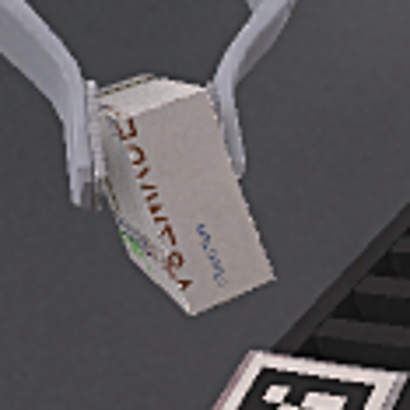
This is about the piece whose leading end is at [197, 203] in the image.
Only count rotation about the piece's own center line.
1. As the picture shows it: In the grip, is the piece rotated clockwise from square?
No
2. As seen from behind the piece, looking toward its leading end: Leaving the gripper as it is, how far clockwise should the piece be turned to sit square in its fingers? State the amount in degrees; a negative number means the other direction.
-17
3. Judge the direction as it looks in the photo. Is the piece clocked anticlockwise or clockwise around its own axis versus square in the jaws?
Anticlockwise
